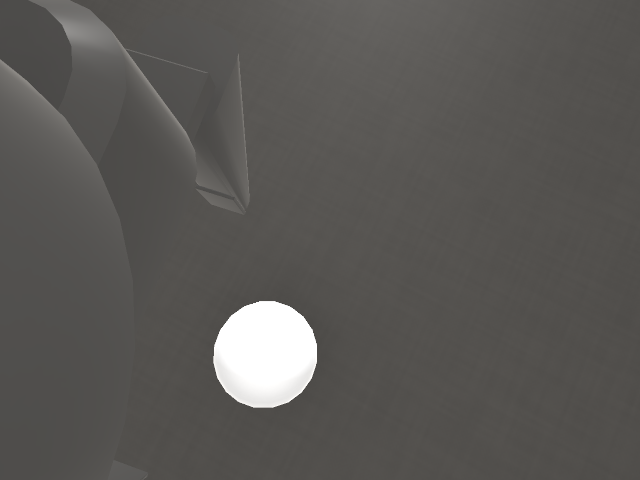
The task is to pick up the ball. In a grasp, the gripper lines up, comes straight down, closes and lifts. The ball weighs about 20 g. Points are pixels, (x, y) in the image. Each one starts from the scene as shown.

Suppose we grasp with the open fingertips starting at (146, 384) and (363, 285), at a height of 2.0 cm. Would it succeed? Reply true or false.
true

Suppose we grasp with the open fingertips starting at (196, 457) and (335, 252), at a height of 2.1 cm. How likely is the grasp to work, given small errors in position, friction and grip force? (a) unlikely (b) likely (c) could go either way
b

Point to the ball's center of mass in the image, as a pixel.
(266, 353)
